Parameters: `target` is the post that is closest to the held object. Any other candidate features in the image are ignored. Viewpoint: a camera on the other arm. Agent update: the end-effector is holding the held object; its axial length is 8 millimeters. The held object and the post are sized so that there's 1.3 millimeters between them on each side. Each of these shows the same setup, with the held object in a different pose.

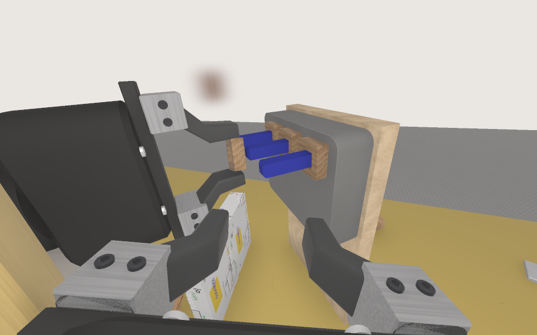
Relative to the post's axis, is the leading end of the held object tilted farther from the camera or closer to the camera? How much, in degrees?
2° farther
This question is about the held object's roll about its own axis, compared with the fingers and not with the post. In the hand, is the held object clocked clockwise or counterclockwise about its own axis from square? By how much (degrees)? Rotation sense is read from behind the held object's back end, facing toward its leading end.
19° counterclockwise
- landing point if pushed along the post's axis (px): (245, 152)

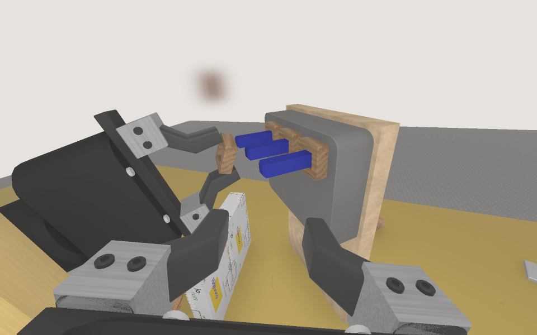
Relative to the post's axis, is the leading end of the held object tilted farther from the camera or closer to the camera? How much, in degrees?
7° farther
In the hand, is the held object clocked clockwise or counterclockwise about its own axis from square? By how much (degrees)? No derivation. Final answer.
16° clockwise
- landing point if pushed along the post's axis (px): (244, 151)
